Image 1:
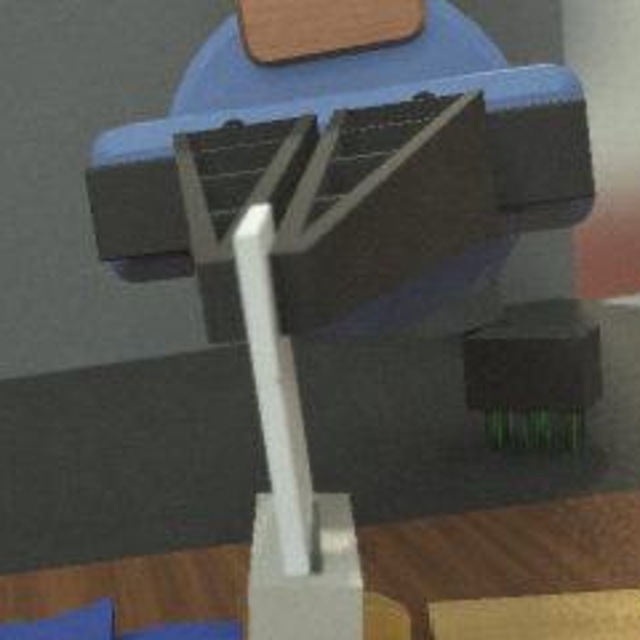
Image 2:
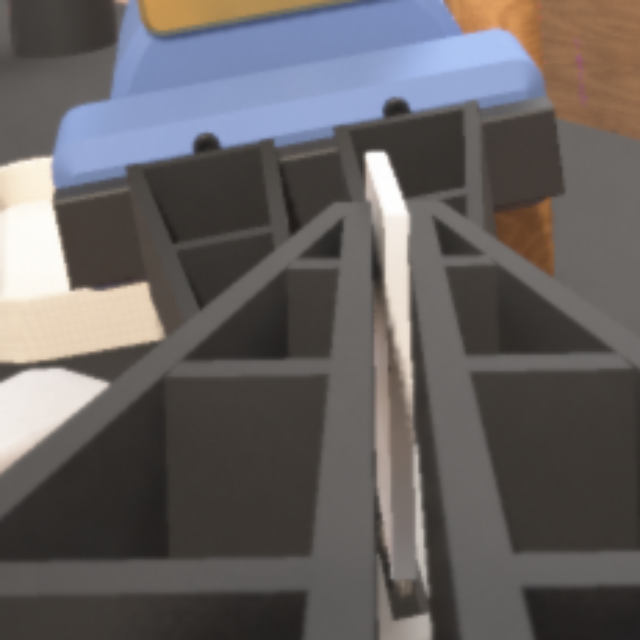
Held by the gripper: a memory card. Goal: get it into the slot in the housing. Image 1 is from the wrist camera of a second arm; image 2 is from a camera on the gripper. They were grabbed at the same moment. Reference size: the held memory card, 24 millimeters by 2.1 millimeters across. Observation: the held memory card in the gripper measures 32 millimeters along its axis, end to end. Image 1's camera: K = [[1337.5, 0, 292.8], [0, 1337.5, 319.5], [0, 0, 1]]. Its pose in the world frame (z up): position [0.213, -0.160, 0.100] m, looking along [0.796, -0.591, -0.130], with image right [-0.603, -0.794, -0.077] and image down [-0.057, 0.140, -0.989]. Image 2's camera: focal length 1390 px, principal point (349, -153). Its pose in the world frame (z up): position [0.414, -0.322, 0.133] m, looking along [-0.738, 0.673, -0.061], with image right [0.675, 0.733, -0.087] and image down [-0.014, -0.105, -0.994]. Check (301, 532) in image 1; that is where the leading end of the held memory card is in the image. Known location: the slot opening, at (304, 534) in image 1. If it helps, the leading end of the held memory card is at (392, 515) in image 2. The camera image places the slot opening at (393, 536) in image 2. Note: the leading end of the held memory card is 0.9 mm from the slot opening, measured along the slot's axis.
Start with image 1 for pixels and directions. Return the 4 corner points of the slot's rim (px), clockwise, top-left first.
(288, 501), (318, 501), (323, 574), (287, 574)

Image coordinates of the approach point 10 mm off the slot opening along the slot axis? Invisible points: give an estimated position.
(304, 438)

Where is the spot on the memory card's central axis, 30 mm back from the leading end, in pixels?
(256, 238)

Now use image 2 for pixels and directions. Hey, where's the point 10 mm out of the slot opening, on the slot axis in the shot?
(376, 434)

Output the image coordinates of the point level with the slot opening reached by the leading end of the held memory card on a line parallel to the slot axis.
(394, 524)

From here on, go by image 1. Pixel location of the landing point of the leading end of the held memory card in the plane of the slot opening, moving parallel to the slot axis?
(300, 540)

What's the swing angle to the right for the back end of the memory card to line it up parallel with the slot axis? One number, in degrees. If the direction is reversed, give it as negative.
8

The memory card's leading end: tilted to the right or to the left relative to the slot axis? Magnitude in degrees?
Right, 8 degrees

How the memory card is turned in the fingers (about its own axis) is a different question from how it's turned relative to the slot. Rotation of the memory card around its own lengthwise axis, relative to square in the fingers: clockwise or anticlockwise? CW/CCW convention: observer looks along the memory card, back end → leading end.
Anticlockwise

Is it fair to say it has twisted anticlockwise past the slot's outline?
No

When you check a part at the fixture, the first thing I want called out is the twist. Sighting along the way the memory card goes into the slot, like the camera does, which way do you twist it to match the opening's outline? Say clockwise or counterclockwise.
counterclockwise

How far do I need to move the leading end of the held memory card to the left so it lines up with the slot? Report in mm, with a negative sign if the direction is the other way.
-0.3

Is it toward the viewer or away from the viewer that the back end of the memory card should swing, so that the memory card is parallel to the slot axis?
Away

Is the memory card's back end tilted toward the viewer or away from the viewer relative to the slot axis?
Toward

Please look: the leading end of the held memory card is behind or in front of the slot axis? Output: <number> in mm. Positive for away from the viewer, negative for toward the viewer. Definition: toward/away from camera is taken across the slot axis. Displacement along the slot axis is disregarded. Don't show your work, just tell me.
-2.0

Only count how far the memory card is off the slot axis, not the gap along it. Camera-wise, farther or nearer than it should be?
Nearer
